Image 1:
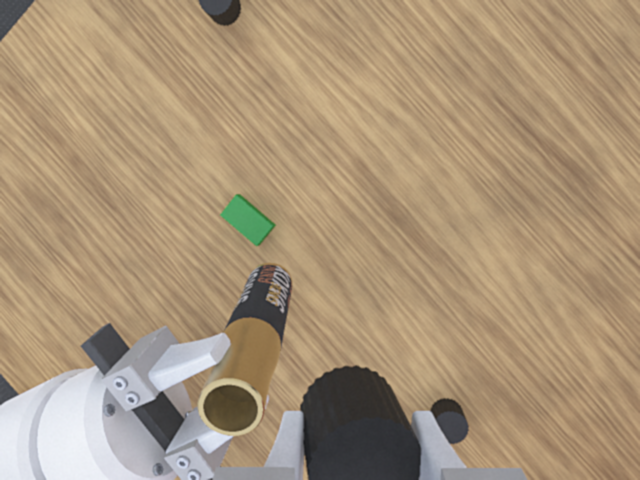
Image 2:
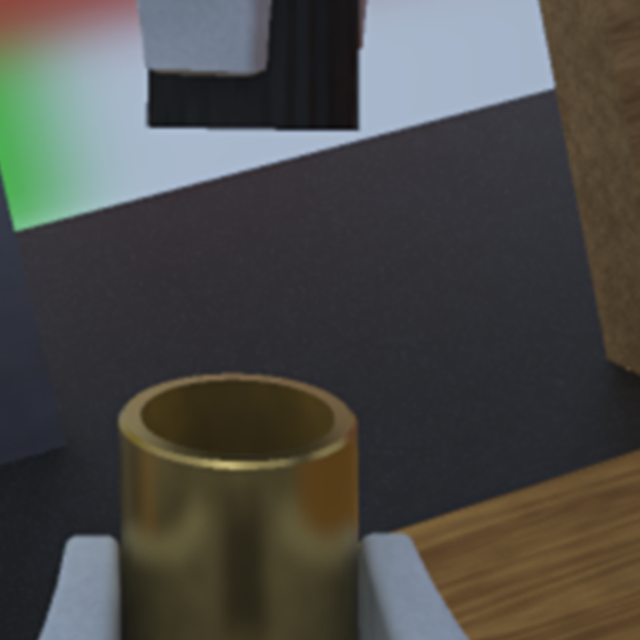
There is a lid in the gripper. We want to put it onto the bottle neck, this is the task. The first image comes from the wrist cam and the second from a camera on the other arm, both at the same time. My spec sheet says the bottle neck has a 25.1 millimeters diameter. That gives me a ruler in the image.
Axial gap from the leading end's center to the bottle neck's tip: 0.0239 m
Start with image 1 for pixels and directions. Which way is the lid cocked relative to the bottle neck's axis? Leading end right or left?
Left
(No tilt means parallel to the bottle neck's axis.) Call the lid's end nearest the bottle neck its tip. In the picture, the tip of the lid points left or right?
left
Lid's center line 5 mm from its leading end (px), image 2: [252, 94]
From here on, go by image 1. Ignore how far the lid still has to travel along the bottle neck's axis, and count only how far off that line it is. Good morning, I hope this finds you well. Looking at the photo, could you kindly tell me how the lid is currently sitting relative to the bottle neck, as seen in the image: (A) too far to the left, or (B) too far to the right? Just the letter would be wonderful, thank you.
B
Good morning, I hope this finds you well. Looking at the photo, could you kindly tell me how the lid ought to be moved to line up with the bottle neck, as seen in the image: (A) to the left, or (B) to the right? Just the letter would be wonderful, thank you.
A
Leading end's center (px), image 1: [348, 409]
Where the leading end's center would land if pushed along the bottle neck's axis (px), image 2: [253, 292]
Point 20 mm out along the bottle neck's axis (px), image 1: [218, 447]
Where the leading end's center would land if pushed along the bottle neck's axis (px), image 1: [344, 366]
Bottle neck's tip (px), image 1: [230, 408]
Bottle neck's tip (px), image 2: [236, 413]
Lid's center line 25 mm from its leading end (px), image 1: [366, 468]
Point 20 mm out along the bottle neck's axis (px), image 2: [234, 228]
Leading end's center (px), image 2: [251, 129]
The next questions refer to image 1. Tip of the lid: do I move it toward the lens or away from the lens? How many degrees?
Toward the lens, 3°
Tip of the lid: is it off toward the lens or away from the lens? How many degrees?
Away from the lens, 3°
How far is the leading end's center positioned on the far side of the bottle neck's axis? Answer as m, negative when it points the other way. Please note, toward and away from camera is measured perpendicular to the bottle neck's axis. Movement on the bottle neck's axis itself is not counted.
-0.0236
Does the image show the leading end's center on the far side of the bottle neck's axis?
No
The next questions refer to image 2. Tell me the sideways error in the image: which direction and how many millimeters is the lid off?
Right, 2.1 mm
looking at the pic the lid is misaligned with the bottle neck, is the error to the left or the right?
to the right
